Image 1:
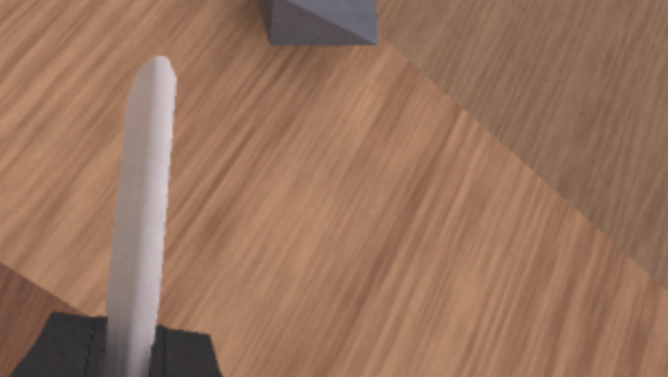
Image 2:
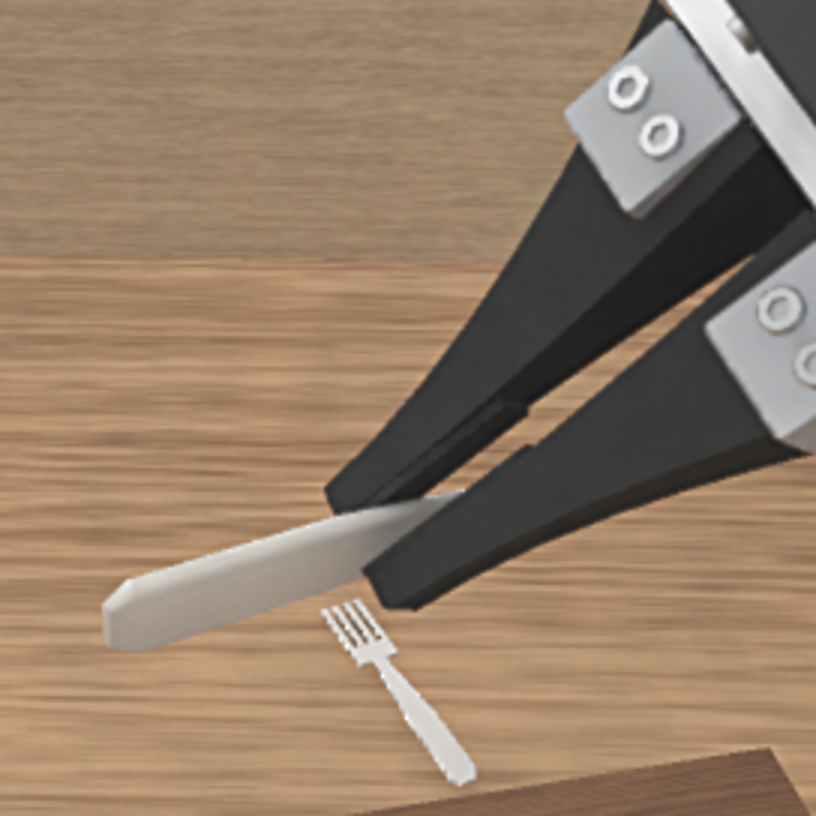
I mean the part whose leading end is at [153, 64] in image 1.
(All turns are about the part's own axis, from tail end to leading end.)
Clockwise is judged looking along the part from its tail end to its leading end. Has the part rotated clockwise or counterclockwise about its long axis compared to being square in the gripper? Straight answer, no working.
Clockwise
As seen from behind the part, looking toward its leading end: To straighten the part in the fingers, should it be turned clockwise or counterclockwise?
Counterclockwise
